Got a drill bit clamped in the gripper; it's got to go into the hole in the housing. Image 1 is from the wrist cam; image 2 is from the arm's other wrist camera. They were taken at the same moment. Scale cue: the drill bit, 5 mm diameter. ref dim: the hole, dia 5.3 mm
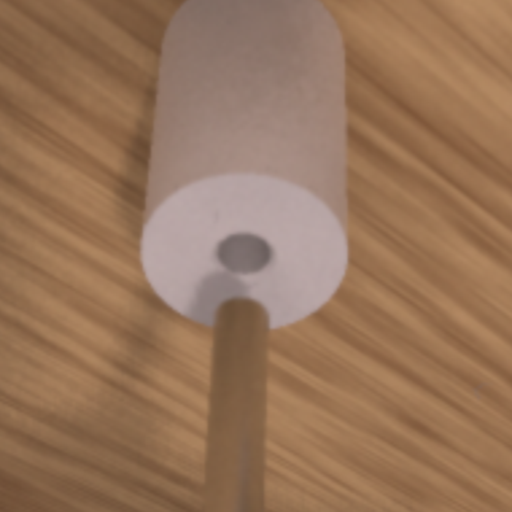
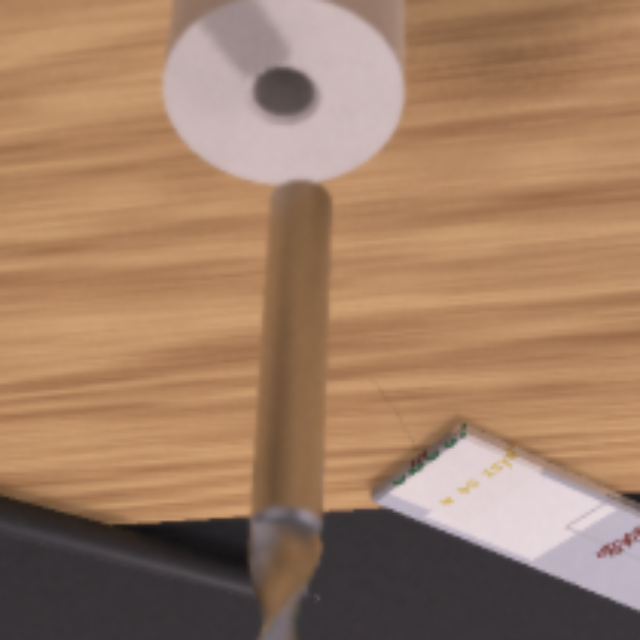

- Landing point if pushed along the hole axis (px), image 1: (245, 238)
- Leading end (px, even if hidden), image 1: (241, 313)
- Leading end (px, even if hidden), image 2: (301, 197)
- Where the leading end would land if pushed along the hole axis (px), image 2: (305, 112)
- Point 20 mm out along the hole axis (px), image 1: (236, 416)
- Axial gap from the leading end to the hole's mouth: 9.9 mm
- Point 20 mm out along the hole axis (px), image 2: (272, 277)
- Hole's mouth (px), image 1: (243, 257)
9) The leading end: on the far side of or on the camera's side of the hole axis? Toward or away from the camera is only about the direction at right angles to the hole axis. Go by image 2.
Far side
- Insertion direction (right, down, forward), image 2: [0.04, -0.85, 0.52]
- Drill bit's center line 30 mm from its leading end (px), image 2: (286, 509)
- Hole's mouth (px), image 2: (283, 96)
